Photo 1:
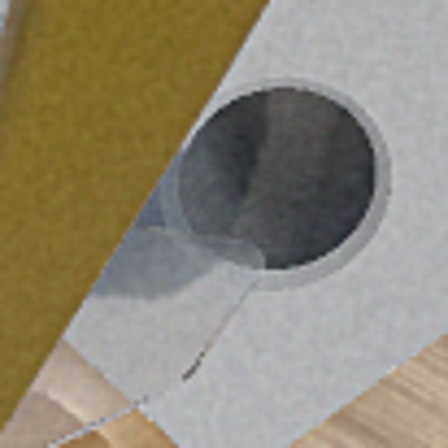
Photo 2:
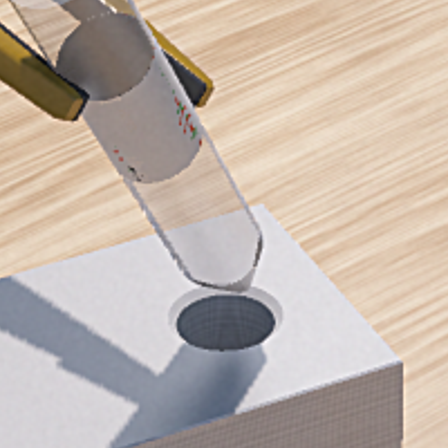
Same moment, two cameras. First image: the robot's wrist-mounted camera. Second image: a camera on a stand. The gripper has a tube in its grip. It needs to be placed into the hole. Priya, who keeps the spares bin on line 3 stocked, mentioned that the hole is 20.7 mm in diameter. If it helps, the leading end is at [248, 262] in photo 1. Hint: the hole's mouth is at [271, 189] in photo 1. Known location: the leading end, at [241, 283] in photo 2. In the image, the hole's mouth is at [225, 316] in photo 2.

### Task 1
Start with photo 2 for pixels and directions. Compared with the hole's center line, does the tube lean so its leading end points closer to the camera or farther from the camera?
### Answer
farther

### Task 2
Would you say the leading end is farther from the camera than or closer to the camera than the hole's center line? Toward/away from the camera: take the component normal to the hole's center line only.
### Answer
closer

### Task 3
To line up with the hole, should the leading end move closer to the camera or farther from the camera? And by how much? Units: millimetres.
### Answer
1.8 mm farther

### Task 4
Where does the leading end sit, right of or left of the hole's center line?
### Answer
right

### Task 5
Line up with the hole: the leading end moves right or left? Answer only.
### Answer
left

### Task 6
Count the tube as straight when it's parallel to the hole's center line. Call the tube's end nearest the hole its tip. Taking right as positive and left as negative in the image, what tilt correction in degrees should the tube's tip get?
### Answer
-15°

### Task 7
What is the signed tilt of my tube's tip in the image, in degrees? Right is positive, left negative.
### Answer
15°
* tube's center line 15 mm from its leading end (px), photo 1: [148, 306]
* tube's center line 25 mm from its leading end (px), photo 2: [207, 226]
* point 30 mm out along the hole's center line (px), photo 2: [220, 195]
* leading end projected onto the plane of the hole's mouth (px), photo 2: [242, 320]
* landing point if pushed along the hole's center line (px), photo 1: [265, 223]

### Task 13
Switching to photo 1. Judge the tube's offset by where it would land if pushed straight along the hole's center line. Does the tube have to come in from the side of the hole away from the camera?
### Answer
Yes
